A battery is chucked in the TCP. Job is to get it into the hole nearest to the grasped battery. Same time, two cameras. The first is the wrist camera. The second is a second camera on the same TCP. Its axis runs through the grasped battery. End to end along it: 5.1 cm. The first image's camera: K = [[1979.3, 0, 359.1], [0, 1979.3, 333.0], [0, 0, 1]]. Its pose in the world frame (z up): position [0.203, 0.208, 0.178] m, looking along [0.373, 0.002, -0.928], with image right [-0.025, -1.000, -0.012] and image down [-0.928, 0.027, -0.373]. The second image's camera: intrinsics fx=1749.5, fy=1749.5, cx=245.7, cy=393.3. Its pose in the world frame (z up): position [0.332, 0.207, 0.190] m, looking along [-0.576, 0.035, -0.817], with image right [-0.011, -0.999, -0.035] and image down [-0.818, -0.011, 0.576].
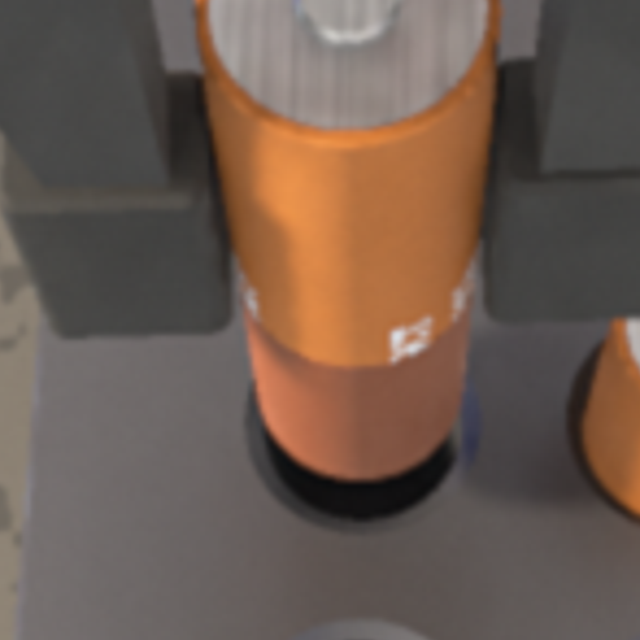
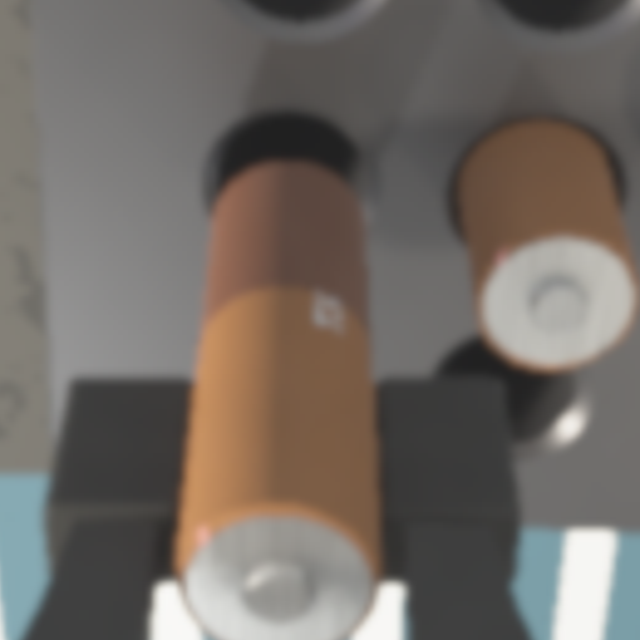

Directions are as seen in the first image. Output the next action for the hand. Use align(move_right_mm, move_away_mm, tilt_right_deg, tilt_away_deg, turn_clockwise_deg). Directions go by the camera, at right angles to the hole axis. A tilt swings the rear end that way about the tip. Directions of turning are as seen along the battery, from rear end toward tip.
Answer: align(0.1, 0.0, 0, 0, 0)
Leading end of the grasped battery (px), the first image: [360, 382]
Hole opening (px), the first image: [362, 420]
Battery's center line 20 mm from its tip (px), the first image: [356, 267]
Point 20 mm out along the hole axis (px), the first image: [359, 316]
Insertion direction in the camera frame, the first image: [0.01, 0.37, 0.93]
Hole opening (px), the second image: [291, 186]
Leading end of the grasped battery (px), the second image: [289, 228]
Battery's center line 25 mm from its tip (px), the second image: [284, 382]
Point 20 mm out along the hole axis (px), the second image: [287, 297]
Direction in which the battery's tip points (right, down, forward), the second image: [0.03, -0.58, 0.82]
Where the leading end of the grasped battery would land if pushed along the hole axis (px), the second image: [290, 187]
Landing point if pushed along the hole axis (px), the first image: [361, 420]
